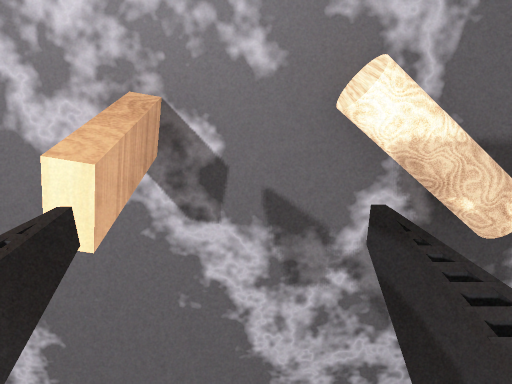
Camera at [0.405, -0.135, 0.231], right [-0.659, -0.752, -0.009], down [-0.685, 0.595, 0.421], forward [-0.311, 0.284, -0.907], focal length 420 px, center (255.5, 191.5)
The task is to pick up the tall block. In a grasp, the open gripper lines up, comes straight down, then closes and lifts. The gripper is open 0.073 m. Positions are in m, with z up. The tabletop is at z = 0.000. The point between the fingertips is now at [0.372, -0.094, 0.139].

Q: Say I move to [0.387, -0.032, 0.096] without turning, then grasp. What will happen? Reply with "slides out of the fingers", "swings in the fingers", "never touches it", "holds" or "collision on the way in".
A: holds

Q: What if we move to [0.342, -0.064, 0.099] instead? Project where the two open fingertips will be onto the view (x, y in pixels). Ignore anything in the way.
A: [130, 269] and [322, 269]

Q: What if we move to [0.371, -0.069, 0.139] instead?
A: [18, 280] and [291, 279]

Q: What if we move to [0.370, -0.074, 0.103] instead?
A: [87, 211] and [300, 210]

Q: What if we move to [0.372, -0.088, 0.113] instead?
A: [96, 193] and [331, 192]

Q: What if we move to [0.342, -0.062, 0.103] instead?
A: [125, 279] and [321, 278]

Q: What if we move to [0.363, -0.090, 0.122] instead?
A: [114, 224] and [360, 222]
